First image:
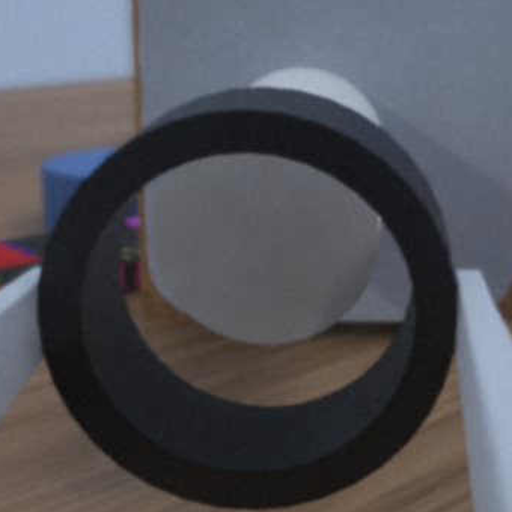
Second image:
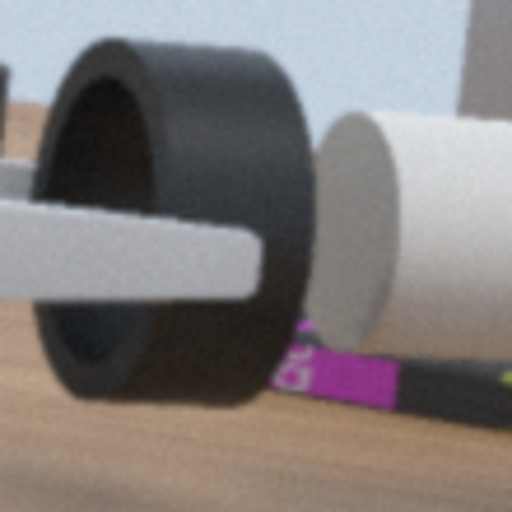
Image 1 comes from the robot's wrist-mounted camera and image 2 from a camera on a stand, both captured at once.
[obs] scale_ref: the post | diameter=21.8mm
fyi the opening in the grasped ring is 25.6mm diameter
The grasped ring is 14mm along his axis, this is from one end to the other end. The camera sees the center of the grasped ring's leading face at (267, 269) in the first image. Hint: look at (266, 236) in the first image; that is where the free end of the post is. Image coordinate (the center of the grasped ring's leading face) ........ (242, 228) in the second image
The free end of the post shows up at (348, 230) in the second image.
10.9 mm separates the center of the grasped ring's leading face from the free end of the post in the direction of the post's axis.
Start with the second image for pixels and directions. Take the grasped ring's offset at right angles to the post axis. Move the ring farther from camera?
Yes
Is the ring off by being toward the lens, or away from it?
Toward the lens, 1.2 mm.
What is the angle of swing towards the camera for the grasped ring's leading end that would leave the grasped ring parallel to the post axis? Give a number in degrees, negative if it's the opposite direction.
-0.2
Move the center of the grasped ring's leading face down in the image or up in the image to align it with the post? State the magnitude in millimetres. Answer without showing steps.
up, 0.4 mm
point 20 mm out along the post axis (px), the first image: (241, 295)
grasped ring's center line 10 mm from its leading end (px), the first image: (254, 302)
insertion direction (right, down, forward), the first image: [-0.04, -0.22, 0.97]
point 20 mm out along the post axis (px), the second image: (143, 217)
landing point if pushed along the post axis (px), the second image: (353, 236)
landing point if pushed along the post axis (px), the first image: (278, 239)
